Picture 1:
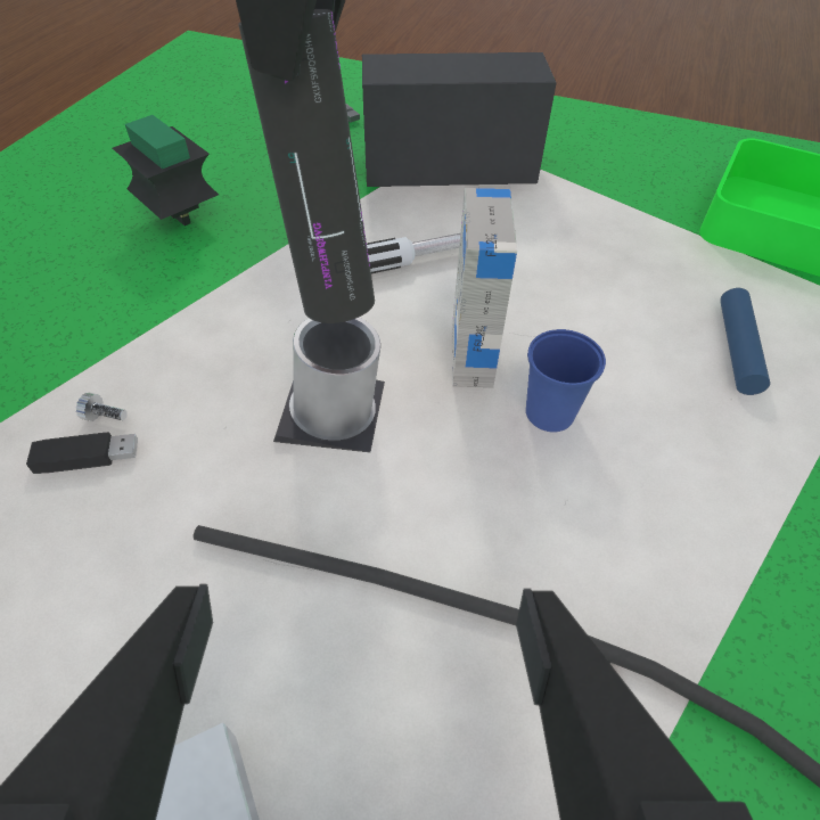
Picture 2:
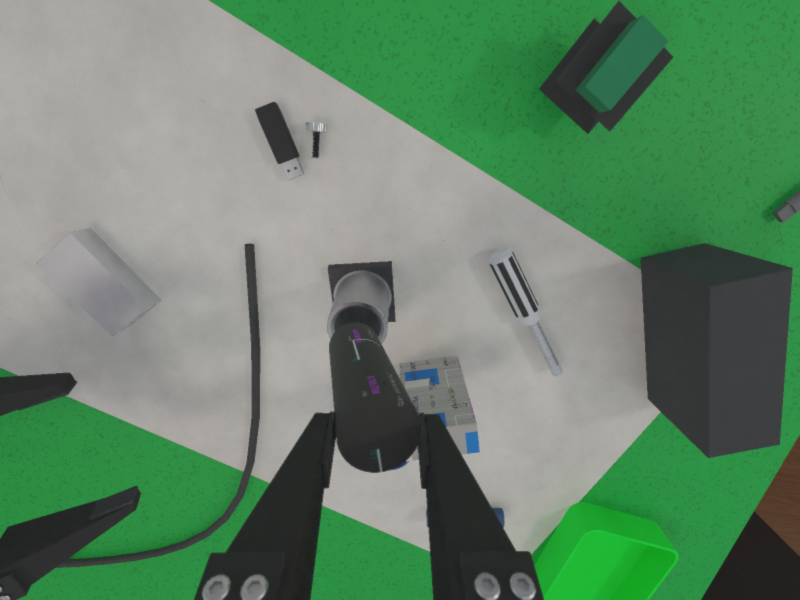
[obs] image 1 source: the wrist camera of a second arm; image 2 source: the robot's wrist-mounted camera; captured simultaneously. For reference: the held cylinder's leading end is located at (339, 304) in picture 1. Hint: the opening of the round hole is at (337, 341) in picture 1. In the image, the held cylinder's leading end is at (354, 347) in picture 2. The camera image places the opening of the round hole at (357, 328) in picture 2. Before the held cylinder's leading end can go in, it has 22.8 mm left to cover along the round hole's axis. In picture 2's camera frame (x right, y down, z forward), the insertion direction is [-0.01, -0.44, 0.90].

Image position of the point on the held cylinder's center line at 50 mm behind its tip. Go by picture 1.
(318, 191)

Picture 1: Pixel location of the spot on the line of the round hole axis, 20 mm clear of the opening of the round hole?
(339, 310)

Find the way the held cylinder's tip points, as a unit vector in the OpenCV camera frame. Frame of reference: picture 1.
[0.10, 0.78, 0.61]

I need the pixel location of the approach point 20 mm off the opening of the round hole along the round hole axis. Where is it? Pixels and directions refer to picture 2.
(354, 344)

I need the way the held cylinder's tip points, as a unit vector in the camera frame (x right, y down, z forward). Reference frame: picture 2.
[-0.20, -0.17, 0.96]

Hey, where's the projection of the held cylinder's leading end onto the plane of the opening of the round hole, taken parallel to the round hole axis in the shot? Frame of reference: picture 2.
(357, 328)

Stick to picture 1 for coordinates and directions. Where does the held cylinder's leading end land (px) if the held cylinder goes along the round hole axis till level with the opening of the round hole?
(337, 341)

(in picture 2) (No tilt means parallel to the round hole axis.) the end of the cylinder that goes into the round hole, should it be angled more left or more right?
right

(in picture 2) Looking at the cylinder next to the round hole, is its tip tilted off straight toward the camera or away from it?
Its tip is tilted off away from the camera.
